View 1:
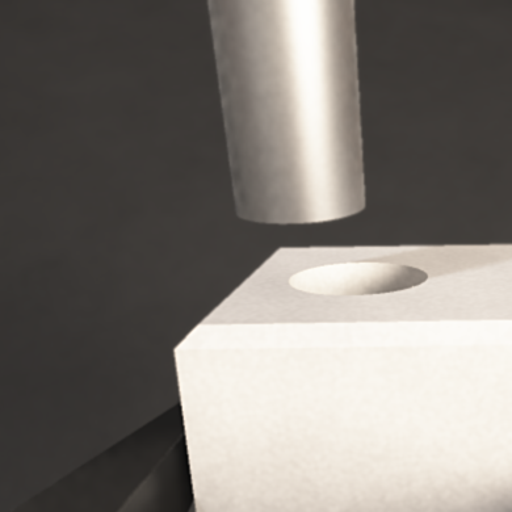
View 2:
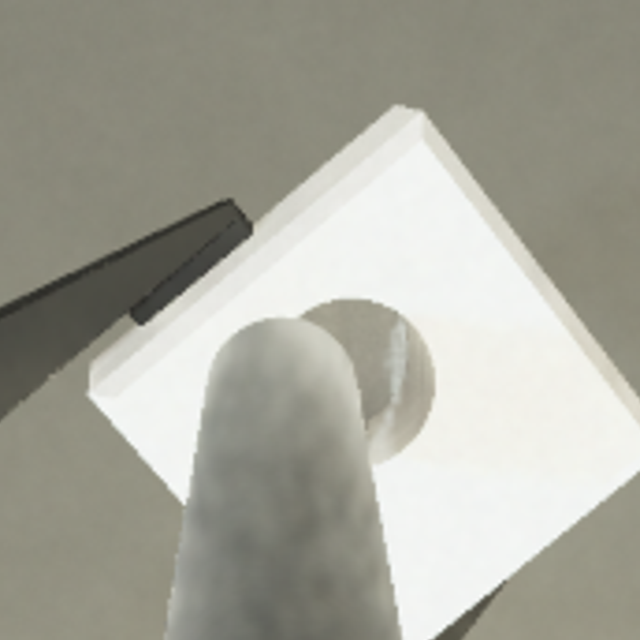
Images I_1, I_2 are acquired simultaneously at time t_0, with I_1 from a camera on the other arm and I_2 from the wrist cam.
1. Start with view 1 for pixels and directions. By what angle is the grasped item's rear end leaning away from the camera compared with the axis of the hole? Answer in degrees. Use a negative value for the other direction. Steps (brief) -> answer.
If it were straight, the grasped item would be seen about 83° from end-on
It's seen about 78° from end-on
Its rear end leans 83 - 78 = 5° closer to the camera, so its tip points farther from the camera
Answer: -5
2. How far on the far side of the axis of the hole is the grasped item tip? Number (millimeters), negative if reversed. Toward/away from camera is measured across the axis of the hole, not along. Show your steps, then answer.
View 1: tip at (301, 207), hole at (359, 277)
View 2: tip at (281, 392), hole at (350, 385)
Let g be the gap along the axis, d the offset away from view 1's camera, and s the offset to the right in view 1
s ≈ -6.8 mm
In view 1 it looks 8.7 mm out along the axis: 0.97 g + 0.23 d + 0.01 s = 8.7
In view 2 it looks -6.2 mm across the axis (right is positive): 0.97 d + 0.23 s = -6.2
Solving: g = 10.2 mm, d = -4.8 mm
Answer: -4.8
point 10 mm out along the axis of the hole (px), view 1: (355, 202)
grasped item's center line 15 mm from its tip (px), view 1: (289, 76)
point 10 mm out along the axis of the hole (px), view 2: (361, 402)
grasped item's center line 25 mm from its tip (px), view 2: (282, 458)
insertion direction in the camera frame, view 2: [-0.13, -0.30, 0.95]
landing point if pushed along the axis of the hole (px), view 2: (274, 375)
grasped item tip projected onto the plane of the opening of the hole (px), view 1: (307, 288)
